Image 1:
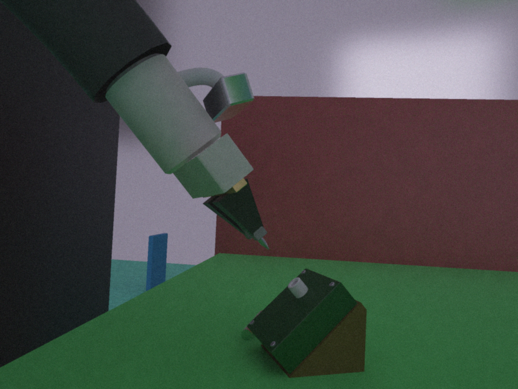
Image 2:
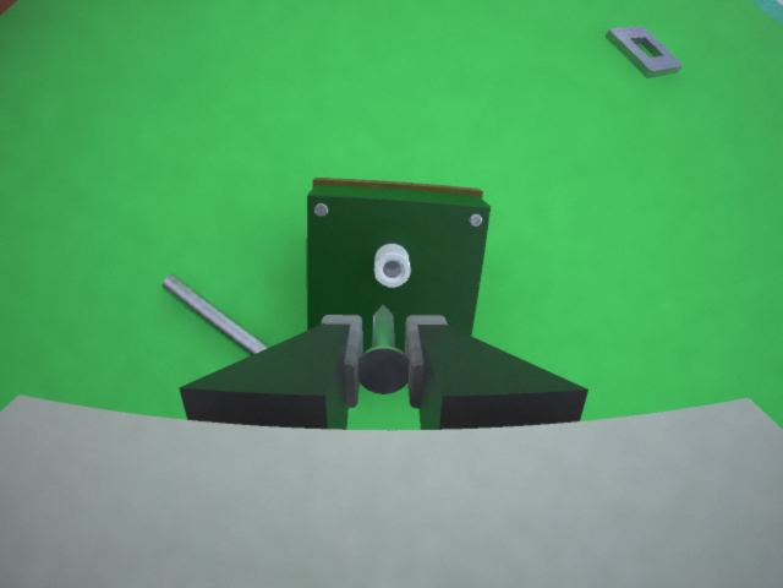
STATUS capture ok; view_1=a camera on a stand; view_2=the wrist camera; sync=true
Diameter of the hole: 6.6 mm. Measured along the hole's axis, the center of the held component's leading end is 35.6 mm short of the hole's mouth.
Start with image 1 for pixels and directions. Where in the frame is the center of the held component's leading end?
[269, 249]

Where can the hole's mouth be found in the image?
[293, 282]

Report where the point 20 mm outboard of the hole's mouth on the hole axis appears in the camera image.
[279, 265]

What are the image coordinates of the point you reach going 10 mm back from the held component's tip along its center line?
[261, 240]

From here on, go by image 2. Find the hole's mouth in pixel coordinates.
[392, 270]

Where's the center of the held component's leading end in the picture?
[383, 305]

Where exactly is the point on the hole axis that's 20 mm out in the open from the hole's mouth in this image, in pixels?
[393, 292]

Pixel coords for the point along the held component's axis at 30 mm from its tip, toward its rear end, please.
[383, 365]

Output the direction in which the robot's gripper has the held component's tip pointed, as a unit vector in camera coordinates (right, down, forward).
[-0.02, -0.40, 0.92]

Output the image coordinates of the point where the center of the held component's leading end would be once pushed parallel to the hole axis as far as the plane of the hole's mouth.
[383, 263]

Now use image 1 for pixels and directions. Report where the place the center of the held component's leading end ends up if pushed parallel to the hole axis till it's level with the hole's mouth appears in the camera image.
[294, 280]

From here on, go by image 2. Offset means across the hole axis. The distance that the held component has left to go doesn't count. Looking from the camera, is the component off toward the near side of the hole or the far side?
Near side

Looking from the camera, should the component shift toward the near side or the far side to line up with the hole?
Far side

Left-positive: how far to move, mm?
-3 mm

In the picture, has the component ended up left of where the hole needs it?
Yes

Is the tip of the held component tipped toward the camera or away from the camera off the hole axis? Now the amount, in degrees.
Toward, 0.6°
